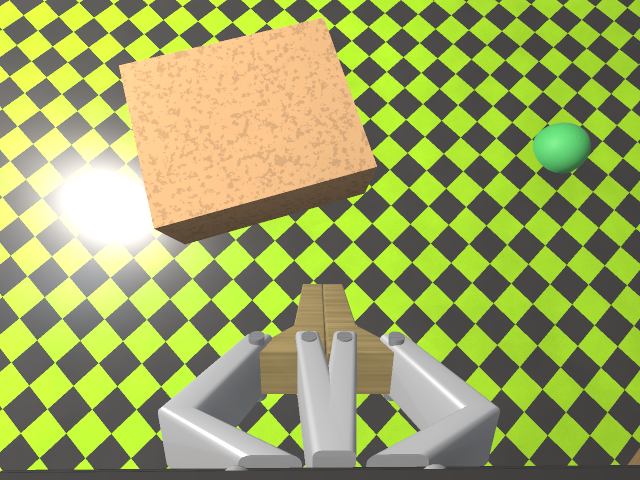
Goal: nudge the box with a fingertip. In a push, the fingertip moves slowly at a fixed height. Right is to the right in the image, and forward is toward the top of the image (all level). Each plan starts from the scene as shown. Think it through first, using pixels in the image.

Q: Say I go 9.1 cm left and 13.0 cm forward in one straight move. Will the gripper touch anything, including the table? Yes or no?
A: Path of the gripper's tip: (322, 299) to (132, 26)
Height above the table: 7.8 cm to 7.8 cm
Nothing is in the way.
Answer: No

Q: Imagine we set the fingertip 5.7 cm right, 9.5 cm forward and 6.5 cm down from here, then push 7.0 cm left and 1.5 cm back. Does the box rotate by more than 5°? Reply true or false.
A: Center of mass: (251, 134)
Path: (404, 156) to (298, 177)
Looking along the push, its line passes 3.0 cm left of the center of mass.
Pushing on the left turns it clockwise.
Answer: true

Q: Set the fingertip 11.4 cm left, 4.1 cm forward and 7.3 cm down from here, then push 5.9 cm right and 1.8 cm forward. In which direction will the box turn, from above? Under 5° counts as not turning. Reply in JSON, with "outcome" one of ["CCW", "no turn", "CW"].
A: Center of mass: (251, 134)
Path: (140, 238) to (234, 211)
Looking along the push, its line passes 4.0 cm right of the center of mass.
Pushing on the right turns it counterclockwise.
Answer: {"outcome": "CCW"}

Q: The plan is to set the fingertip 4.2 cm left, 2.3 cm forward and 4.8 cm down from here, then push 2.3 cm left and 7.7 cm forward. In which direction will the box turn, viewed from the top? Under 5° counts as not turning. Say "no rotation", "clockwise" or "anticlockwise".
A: Center of mass: (251, 134)
Path: (245, 260) to (212, 135)
Looking along the push, its line passes 2.3 cm left of the center of mass.
Pushing on the left turns it clockwise.
Answer: clockwise

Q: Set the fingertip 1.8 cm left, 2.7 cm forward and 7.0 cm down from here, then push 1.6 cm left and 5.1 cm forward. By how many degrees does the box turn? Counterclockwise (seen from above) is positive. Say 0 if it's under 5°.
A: Center of mass: (251, 134)
Path: (290, 259) to (268, 183)
Looking along the push, its line passes 0.1 cm right of the center of mass.
That leaves almost no lever to turn it.
Answer: 0
